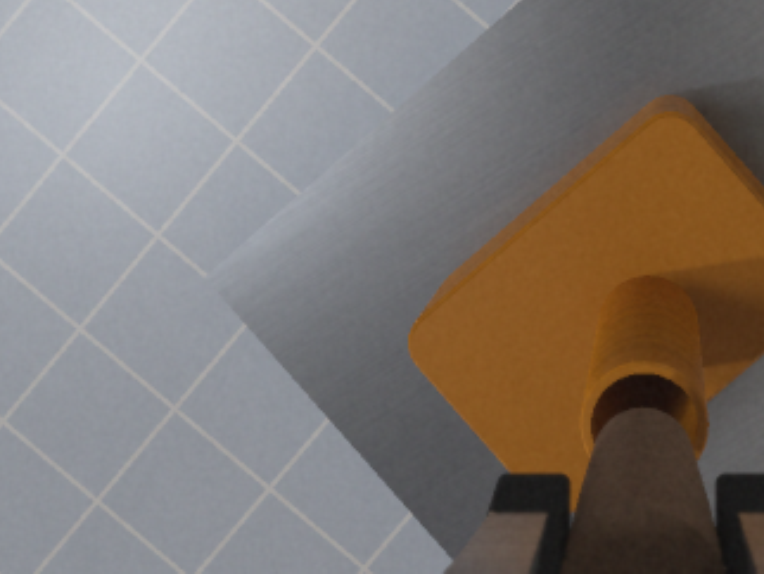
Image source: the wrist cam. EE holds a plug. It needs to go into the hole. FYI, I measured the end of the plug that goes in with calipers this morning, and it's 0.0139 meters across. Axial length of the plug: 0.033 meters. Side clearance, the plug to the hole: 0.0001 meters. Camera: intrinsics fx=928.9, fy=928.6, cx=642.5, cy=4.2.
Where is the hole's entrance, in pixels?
(644, 426)
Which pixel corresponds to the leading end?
(643, 460)
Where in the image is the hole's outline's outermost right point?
(698, 428)
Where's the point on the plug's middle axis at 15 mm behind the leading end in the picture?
(643, 513)
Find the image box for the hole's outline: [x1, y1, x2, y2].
[590, 373, 698, 479]
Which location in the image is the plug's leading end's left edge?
(592, 458)
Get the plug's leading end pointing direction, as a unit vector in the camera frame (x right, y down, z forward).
[0.00, 0.12, 0.99]
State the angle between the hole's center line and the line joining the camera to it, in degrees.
26
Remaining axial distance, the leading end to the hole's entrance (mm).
11.0 mm
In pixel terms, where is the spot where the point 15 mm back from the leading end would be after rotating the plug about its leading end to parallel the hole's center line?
(640, 535)
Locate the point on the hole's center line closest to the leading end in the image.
(642, 470)
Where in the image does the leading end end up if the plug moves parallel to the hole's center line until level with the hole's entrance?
(644, 417)
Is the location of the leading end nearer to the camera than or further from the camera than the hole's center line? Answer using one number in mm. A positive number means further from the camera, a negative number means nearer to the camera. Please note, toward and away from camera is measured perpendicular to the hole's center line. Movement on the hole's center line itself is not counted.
-1.2
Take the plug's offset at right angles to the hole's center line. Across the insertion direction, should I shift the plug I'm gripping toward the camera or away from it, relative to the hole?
I should shift it away from the camera.
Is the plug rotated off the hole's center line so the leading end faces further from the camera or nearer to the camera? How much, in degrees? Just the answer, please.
9 degrees further
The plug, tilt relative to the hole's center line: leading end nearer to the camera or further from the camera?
Further
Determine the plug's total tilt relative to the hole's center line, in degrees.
9
